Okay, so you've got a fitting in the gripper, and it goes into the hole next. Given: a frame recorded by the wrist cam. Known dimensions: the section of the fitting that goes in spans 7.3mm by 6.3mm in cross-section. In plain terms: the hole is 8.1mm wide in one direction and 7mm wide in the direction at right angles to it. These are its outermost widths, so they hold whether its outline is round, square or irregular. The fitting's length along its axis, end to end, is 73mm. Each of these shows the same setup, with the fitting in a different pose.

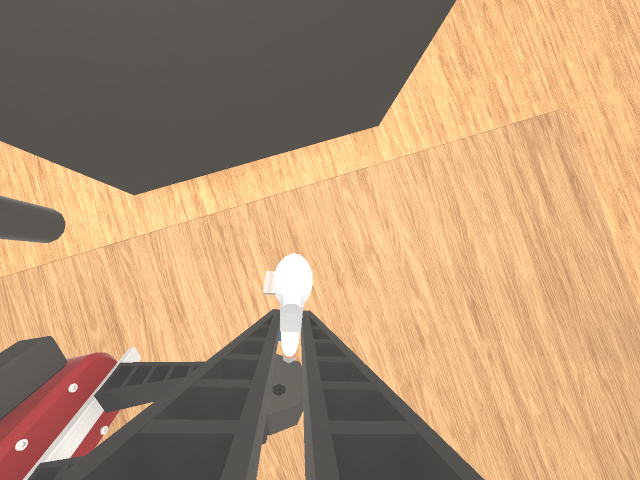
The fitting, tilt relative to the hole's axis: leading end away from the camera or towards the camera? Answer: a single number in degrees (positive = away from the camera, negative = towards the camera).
20
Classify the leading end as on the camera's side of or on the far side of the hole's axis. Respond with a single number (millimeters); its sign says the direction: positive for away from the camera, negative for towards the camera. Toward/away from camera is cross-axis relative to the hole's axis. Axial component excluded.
3.8
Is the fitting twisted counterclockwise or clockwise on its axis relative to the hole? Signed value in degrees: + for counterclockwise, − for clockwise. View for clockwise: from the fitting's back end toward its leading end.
0
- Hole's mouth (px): [278, 389]
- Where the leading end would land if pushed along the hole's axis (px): [287, 383]
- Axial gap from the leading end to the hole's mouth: 19.2 mm

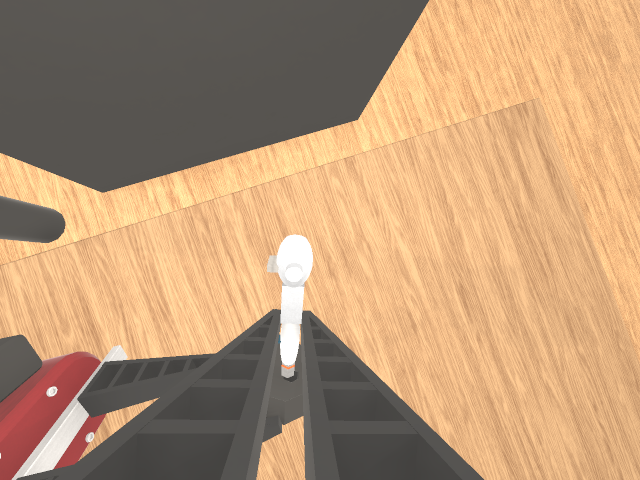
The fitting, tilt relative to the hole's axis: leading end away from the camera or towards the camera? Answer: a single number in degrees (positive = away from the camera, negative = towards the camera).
0
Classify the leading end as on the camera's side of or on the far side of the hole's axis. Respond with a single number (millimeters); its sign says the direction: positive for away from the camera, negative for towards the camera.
-0.9
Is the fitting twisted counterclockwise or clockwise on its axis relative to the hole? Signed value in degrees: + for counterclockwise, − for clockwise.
-5
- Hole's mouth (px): [291, 375]
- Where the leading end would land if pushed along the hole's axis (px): [287, 376]
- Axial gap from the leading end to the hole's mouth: 2.7 mm

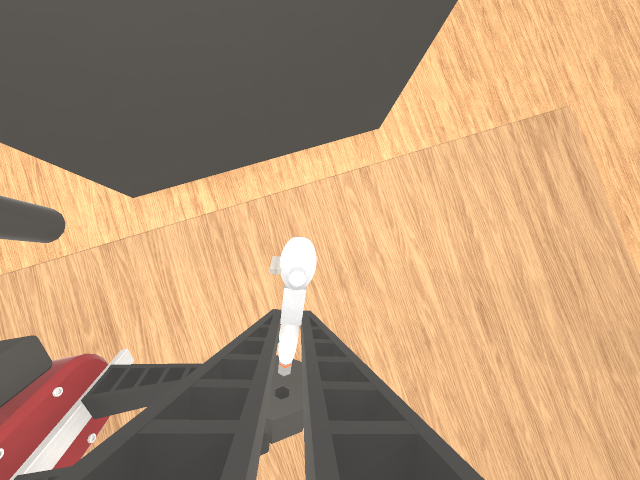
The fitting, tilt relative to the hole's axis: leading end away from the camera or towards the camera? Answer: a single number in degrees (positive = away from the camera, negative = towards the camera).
4
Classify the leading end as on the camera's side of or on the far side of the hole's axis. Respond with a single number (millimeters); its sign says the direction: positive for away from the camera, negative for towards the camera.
5.3
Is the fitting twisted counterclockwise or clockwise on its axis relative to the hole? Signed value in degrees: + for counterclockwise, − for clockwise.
0
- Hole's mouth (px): [282, 392]
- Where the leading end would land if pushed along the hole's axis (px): [283, 383]
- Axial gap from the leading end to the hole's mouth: 8.8 mm

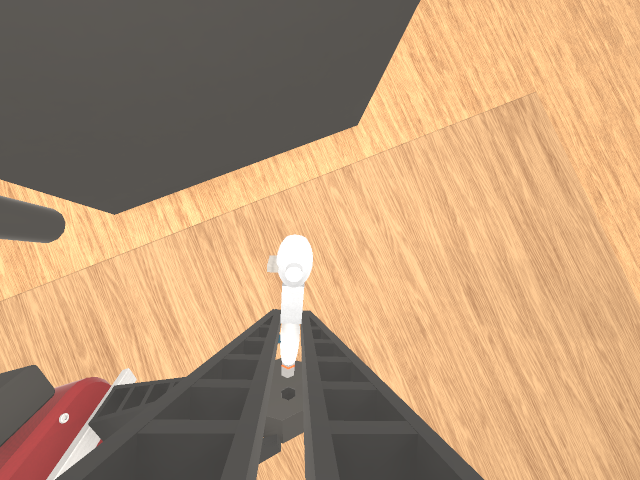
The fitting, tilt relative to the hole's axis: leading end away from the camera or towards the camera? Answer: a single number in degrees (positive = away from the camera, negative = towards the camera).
2
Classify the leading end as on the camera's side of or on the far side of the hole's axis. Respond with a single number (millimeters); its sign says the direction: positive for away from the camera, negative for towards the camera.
-0.1
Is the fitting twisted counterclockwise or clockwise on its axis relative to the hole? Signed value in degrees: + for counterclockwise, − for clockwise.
-4
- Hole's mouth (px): [288, 393]
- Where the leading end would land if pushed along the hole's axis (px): [288, 393]
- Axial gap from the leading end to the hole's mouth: 14.1 mm

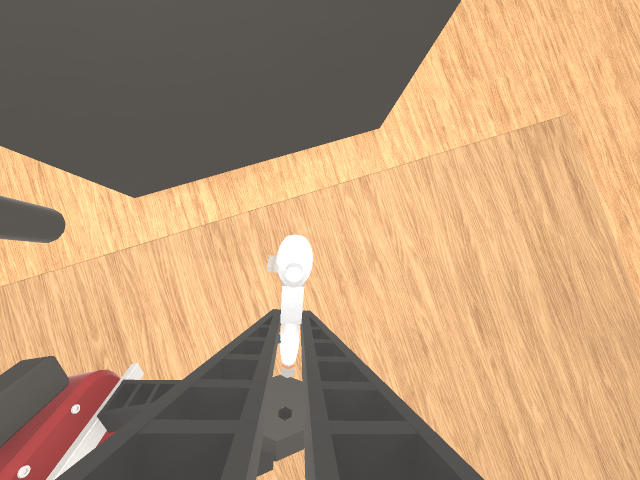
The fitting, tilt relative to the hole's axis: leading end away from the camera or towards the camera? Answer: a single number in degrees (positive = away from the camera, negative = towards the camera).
0
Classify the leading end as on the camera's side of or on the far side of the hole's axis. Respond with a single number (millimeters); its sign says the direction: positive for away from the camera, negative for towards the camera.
0.0
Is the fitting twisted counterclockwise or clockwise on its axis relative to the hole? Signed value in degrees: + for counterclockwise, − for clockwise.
0
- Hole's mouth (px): [285, 413]
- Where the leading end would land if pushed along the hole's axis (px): [285, 413]
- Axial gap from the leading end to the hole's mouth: 29.2 mm

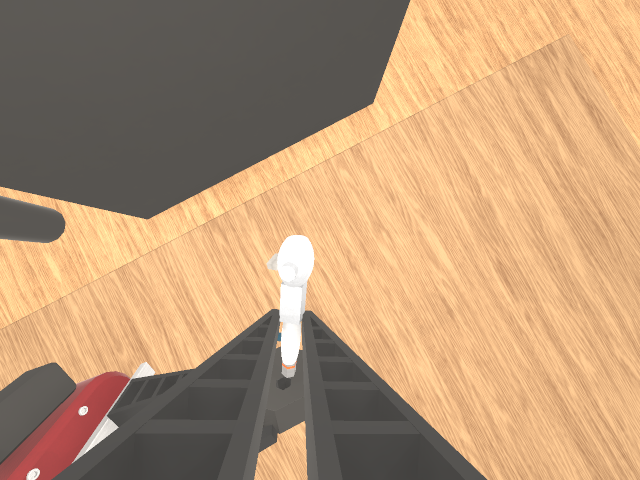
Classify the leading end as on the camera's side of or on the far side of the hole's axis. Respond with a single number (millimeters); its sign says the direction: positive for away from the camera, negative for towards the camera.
1.5
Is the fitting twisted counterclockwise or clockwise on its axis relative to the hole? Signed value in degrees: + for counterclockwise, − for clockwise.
-14
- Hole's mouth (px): [283, 382]
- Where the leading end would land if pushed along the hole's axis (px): [289, 378]
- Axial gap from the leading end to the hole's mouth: 4.1 mm

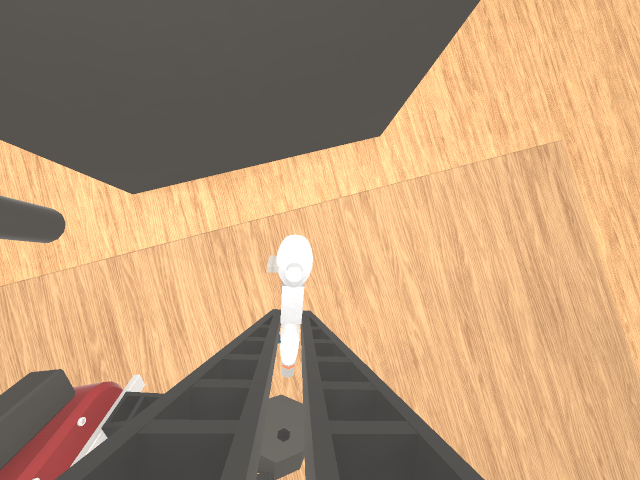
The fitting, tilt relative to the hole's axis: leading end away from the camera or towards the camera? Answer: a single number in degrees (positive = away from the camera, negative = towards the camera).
0
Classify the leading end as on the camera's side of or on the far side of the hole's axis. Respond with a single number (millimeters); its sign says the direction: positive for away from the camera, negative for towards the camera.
-2.3
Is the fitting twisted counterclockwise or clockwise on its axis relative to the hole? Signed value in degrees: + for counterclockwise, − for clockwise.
1
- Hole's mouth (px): [283, 434]
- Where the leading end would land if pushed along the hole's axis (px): [279, 438]
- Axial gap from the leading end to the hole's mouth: 50.0 mm

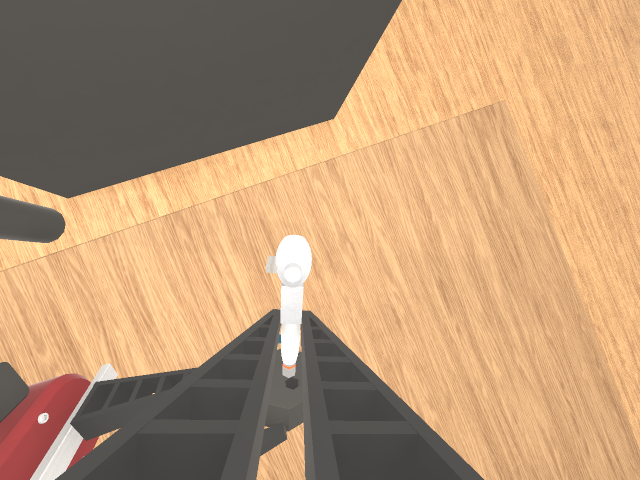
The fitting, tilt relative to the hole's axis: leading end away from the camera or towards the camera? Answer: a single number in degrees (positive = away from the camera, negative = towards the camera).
0
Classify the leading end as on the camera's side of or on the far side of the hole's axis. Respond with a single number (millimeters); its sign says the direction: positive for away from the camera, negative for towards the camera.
-2.9
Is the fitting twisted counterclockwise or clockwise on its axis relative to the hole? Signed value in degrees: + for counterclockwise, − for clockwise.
-10
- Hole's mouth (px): [292, 382]
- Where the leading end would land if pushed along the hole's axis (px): [288, 387]
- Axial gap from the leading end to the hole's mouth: 10.3 mm
